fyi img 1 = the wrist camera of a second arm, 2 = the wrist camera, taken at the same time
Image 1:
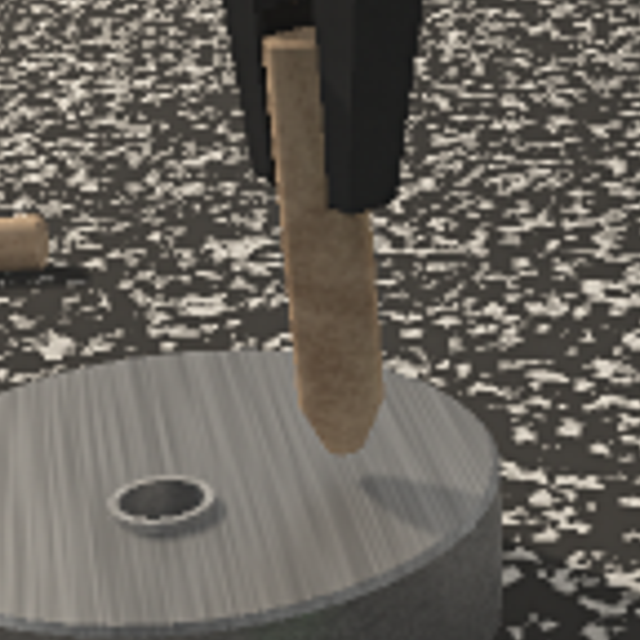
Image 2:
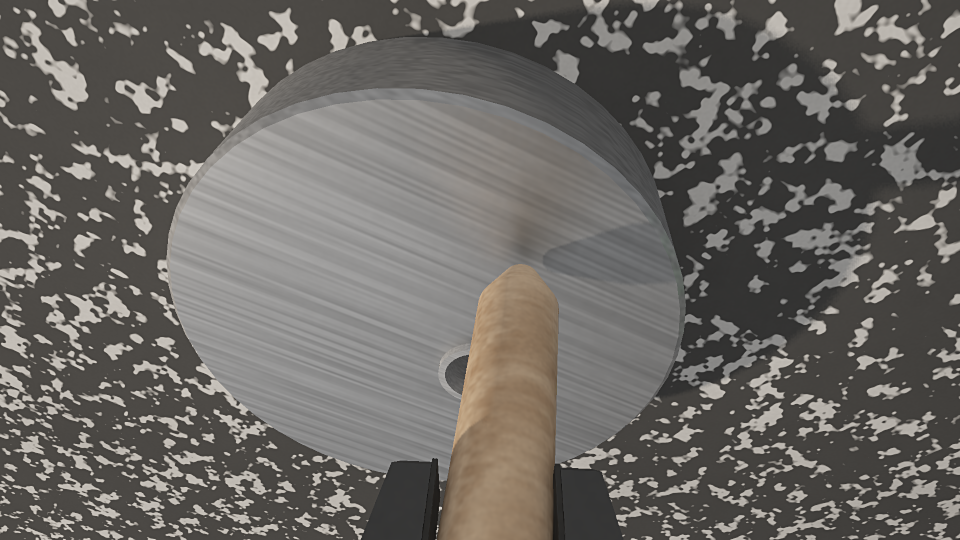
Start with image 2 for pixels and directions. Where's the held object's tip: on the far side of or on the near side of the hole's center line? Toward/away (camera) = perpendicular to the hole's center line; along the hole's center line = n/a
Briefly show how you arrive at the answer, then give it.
Image 2: tip at (521, 277), hole at (477, 377)
Image 1: tip at (345, 447), hole at (161, 499)
Let g be the gap along the axis, d the offset away from image 2's camera, and s the offset to the right in image 2
s ≈ 6.4 mm
In image 2 it looks -16.8 mm out along the axis: 0.75 g + 0.67 d - 0.02 s = -16.8
In image 1 it looks 4.6 mm out along the axis: 0.9 g - 0.19 d - 0.4 s = 4.6
Solving: g = 2.2 mm, d = -27.3 mm
Final answer: Near side
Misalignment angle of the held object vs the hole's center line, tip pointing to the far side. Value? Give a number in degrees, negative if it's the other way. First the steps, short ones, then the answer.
Tip at (521, 277)
30 mm back along its center line: (506, 427)
If it were straight, that would be at (515, 426)
The difference has a component of 1.8 px to the far side
At about 4.99 px/mm, that's 1.8 / 4.99 = 0.4 mm
Its back end leans asin(0.4 / 30) = 1° that way, so its tip points to the near side
Final answer: -1
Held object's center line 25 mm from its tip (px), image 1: (331, 283)
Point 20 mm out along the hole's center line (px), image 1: (147, 370)
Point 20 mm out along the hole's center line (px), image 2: (468, 466)
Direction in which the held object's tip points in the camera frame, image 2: [0.12, -0.62, 0.77]
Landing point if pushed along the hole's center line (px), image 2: (521, 269)
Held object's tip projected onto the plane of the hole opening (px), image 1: (345, 460)
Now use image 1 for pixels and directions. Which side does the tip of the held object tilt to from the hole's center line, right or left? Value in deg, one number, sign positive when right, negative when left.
2
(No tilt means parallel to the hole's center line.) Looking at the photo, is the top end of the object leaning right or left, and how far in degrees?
Left, 2°
